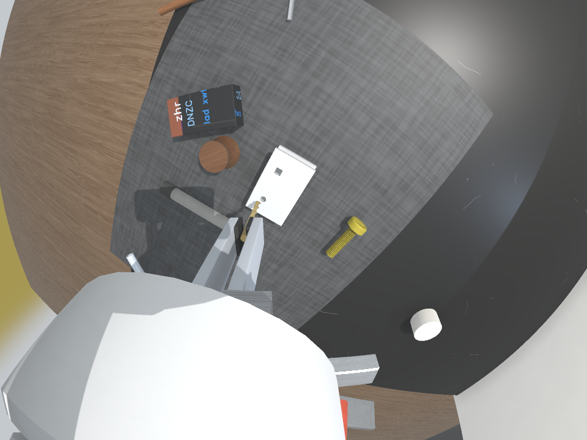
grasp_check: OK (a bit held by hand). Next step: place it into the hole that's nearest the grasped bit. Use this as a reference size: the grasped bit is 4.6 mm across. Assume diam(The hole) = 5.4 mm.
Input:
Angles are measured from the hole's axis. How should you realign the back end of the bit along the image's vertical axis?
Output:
Tilt it down
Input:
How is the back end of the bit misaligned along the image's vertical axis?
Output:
Tilted up
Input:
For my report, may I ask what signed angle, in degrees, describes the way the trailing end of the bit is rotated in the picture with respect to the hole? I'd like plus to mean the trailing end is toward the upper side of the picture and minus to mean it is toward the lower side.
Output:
+3°
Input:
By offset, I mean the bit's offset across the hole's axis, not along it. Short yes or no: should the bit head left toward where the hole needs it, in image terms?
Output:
No
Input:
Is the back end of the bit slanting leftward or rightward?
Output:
It slants rightward.
